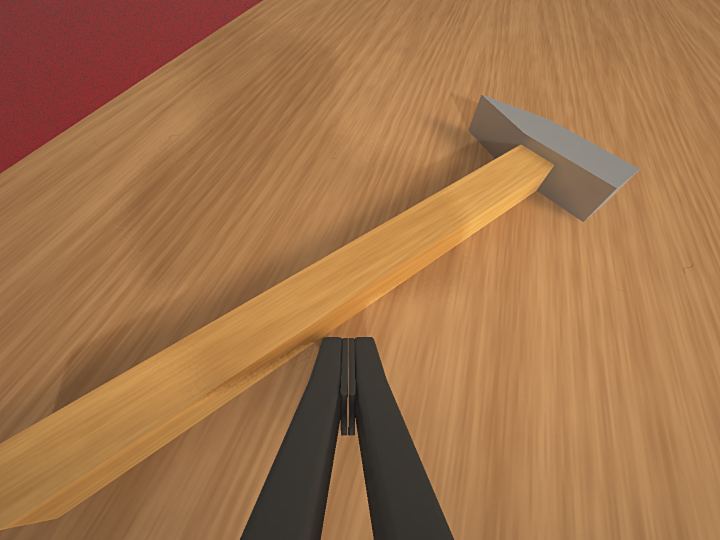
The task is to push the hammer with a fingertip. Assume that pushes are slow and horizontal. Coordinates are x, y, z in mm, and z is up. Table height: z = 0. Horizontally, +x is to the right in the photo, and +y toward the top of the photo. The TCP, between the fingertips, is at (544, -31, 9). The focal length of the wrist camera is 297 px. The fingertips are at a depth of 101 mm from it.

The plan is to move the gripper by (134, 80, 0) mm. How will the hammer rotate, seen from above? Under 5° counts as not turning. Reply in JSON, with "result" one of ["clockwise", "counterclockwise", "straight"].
{"result": "counterclockwise"}

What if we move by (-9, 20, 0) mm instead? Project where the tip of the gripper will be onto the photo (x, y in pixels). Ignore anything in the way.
(326, 303)

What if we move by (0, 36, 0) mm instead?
(350, 267)

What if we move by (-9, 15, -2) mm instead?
(326, 317)

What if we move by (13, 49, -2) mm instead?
(381, 245)

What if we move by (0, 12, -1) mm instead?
(349, 323)

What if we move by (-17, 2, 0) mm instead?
(298, 349)
